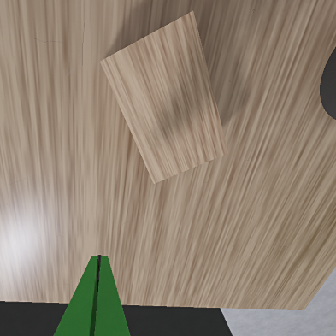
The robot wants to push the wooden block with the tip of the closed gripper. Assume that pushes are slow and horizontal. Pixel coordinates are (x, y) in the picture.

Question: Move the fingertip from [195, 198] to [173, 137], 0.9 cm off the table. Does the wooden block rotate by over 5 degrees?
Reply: No.
